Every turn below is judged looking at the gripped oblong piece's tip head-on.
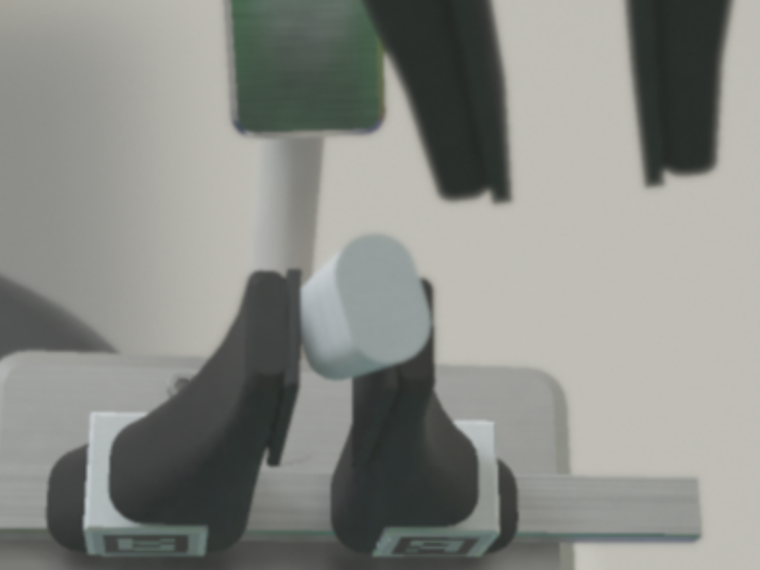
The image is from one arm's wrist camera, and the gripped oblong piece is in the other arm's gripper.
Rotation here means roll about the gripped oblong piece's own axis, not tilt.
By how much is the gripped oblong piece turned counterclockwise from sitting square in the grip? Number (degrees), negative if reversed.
18

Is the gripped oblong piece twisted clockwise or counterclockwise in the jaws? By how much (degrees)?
Counterclockwise, 18°
